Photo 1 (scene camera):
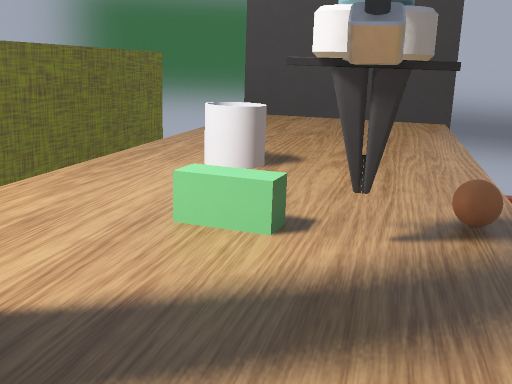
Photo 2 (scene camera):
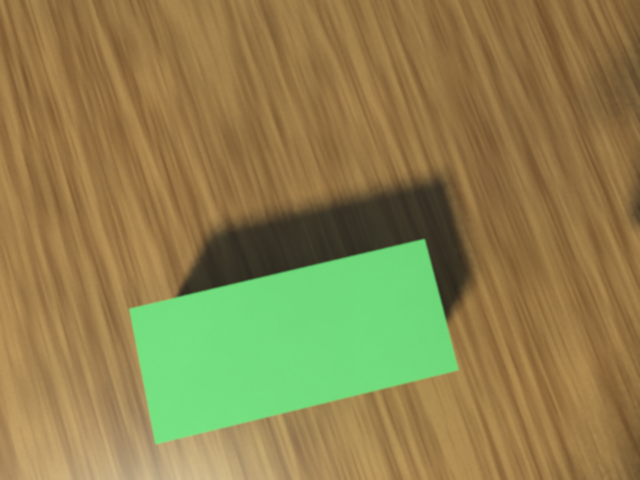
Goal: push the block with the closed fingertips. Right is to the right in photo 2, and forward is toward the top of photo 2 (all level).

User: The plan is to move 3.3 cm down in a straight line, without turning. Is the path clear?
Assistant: Yes
